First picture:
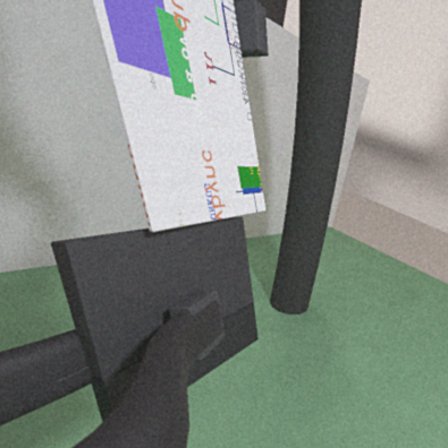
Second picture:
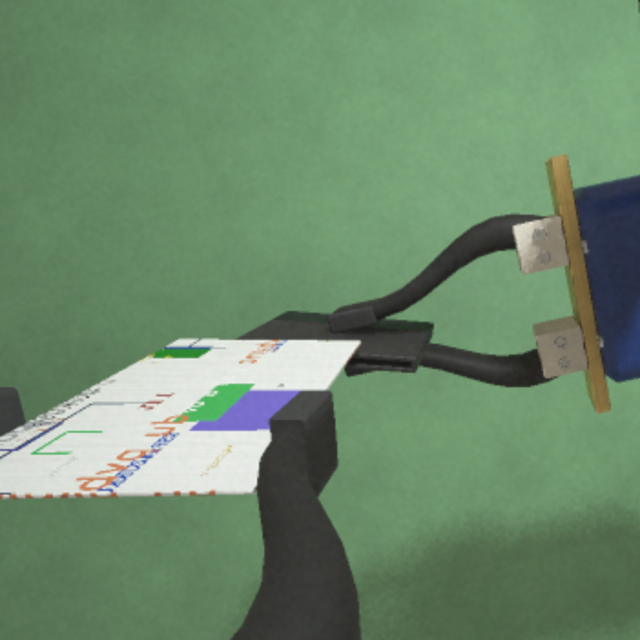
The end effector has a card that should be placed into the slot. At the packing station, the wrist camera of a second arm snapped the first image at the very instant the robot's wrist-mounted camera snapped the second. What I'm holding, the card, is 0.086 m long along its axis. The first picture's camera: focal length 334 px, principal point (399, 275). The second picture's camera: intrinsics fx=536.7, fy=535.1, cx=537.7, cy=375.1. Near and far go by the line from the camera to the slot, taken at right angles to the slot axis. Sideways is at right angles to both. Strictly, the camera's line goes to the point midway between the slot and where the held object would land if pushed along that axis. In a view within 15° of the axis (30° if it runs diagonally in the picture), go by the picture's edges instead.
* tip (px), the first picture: (220, 218)
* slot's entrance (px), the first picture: (171, 225)
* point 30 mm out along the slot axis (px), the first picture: (151, 120)
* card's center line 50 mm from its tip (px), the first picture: (188, 54)
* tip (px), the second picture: (272, 341)
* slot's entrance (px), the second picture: (323, 359)
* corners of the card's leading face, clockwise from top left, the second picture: (184, 339), (356, 340), (356, 343), (184, 341)
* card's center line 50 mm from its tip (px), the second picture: (190, 406)
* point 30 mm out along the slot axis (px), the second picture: (288, 390)
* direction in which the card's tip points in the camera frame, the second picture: [-0.10, -0.35, 0.93]
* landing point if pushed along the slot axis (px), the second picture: (272, 340)
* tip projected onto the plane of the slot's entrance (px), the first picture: (220, 220)
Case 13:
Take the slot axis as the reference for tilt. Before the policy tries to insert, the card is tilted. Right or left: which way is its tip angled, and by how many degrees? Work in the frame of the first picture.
Right, 2.6 degrees
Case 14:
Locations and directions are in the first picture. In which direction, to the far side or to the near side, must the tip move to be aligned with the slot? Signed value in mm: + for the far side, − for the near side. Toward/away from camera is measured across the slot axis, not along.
-7
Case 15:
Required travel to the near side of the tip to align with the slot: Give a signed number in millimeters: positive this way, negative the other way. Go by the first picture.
7
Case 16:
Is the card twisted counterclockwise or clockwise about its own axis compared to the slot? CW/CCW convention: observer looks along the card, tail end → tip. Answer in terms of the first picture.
counterclockwise
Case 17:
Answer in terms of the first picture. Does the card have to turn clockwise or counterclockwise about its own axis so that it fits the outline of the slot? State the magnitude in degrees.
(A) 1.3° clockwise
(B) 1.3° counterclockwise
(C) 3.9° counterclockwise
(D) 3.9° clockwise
D
